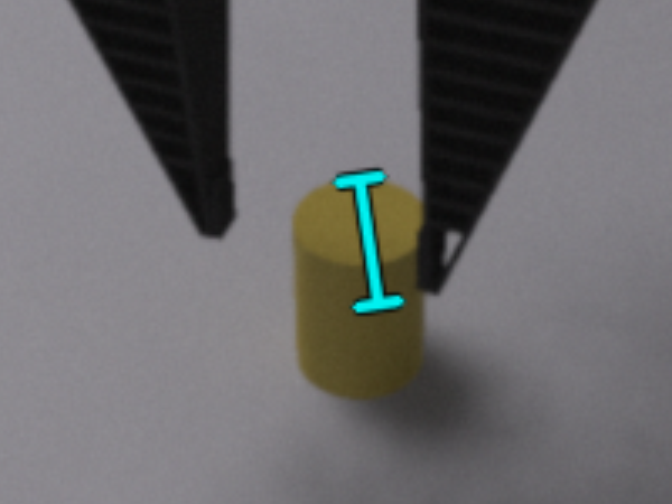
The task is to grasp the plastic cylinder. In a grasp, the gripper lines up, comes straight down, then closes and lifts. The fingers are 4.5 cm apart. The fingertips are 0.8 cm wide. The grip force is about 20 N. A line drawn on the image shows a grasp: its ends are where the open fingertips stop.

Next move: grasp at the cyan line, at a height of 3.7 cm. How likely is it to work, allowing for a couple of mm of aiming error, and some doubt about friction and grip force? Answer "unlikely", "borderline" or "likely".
likely
